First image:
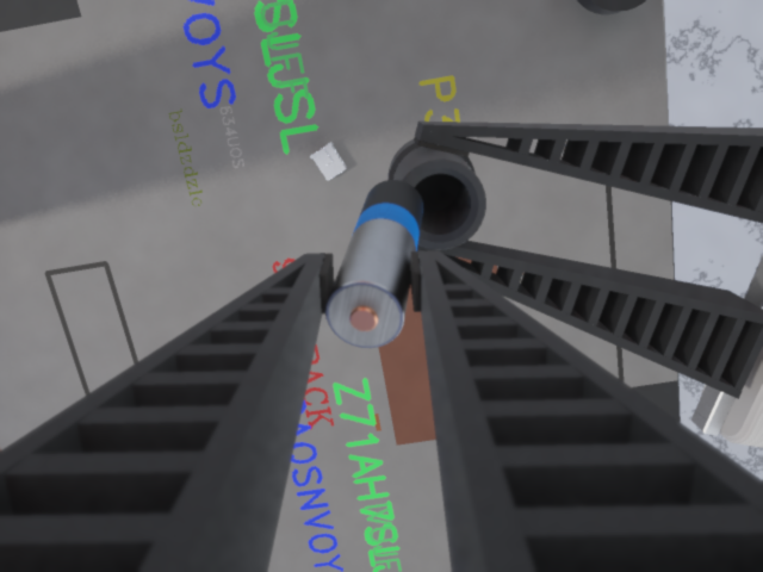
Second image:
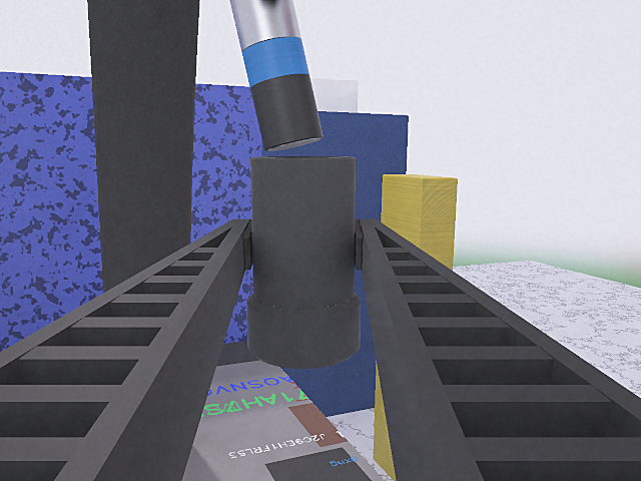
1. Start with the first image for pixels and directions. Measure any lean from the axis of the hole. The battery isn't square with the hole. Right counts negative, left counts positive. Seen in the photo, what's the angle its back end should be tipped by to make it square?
-7°

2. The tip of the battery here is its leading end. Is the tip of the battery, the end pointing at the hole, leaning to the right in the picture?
Yes

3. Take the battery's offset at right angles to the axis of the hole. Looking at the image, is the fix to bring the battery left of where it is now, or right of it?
The fix is to bring it right.

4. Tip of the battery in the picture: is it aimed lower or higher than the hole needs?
higher
